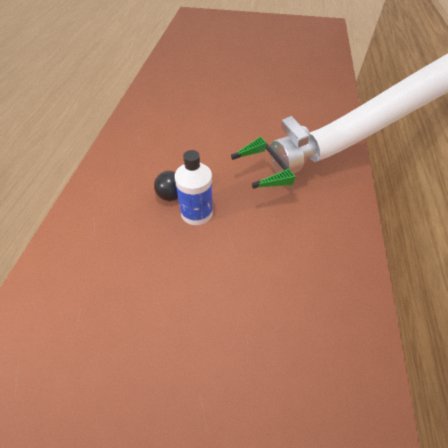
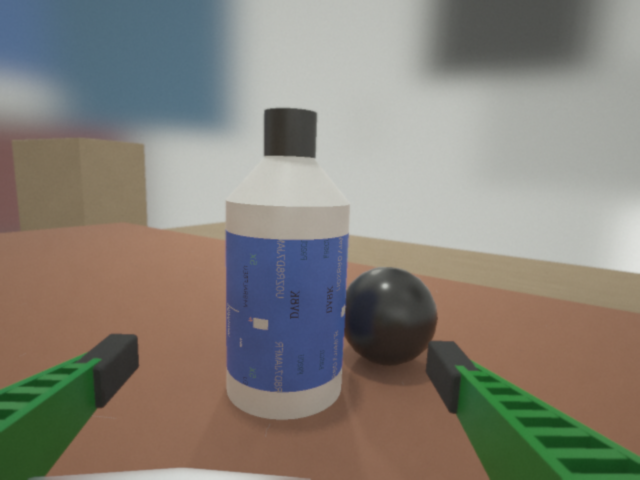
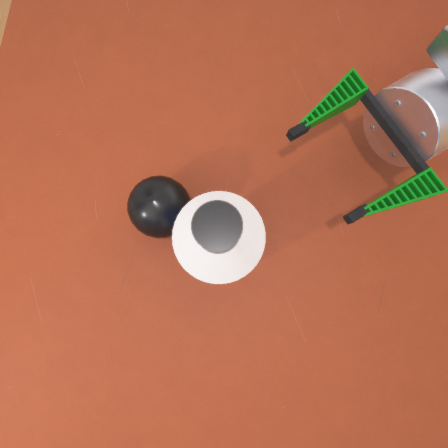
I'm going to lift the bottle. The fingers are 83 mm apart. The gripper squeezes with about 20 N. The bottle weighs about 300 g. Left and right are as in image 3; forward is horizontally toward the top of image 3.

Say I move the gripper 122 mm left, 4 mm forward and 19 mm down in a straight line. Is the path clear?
No
